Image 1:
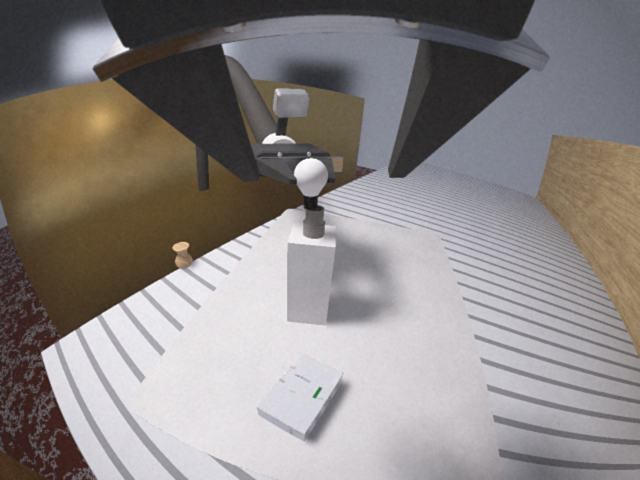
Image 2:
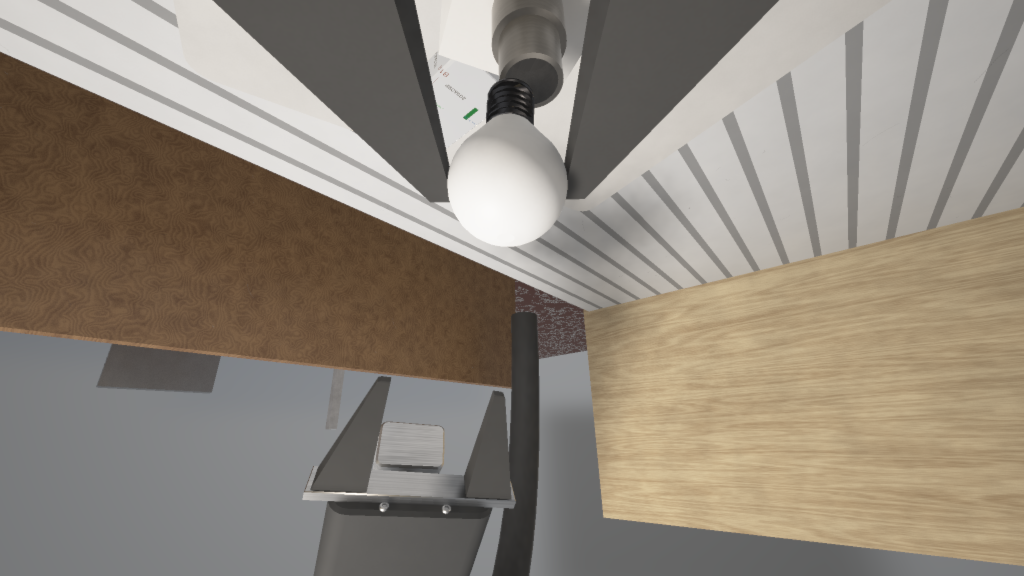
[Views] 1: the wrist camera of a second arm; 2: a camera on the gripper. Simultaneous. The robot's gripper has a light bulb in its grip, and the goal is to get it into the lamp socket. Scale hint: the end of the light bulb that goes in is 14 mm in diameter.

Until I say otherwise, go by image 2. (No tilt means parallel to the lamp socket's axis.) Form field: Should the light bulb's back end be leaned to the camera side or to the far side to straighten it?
The back end should be leaned 2° to the far side.

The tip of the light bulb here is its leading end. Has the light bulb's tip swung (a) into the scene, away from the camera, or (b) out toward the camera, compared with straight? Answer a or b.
a

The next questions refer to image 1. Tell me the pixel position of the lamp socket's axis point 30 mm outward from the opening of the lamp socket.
(317, 178)

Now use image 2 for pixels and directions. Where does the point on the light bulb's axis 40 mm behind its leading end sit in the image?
(506, 212)

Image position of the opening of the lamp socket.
(531, 82)

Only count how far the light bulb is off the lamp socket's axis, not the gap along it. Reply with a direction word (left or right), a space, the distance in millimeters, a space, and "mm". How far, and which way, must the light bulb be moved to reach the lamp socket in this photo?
right 6.1 mm

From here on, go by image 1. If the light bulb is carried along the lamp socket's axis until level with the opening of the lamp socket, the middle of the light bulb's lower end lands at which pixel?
(310, 209)

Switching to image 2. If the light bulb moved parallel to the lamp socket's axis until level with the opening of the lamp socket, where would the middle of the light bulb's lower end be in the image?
(510, 92)

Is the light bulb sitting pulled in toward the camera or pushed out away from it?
Pushed out away from the camera, 3.0 mm.

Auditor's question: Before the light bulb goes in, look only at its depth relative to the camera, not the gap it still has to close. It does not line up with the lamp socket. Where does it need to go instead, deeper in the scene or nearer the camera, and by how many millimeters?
Nearer the camera, 3.0 mm

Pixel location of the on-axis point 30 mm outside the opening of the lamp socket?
(536, 168)

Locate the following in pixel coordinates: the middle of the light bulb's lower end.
(510, 97)

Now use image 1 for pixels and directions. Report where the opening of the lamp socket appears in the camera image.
(315, 208)

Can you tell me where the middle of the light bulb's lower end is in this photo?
(310, 207)

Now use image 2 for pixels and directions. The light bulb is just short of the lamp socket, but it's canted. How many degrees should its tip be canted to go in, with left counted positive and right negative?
+3°

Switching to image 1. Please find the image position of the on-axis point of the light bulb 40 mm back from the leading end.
(311, 166)

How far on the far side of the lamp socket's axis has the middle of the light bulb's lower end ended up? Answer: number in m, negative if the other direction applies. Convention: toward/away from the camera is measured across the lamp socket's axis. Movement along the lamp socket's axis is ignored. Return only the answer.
-0.0051
